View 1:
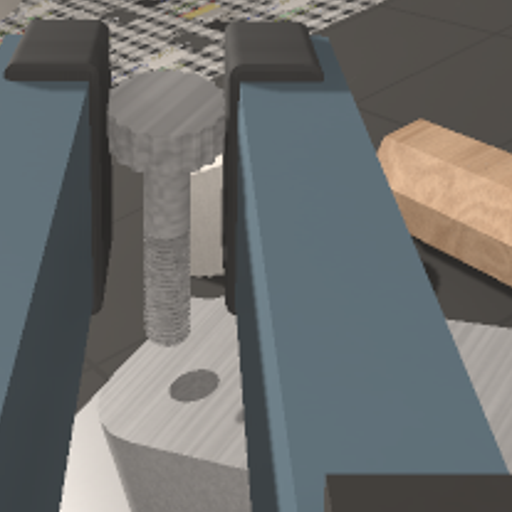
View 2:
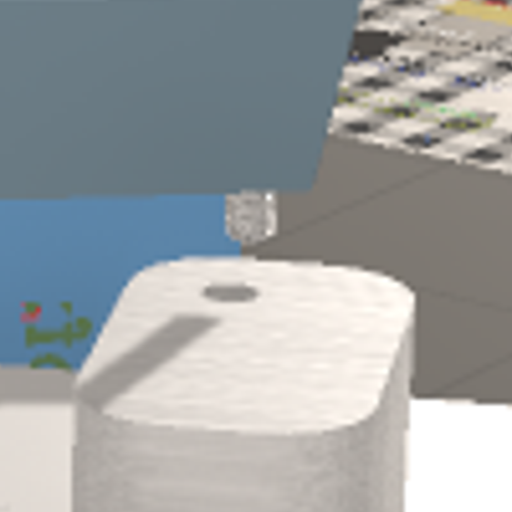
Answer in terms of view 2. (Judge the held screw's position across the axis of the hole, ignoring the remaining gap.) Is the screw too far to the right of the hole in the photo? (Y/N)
Y
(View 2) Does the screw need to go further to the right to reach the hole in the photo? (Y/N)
N
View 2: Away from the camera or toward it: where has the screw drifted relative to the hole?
Away from it
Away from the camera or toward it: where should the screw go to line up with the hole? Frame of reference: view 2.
Toward it
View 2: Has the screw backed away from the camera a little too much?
Yes
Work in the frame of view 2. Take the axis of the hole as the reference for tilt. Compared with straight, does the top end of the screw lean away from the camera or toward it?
toward
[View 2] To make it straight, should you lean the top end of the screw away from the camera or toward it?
away
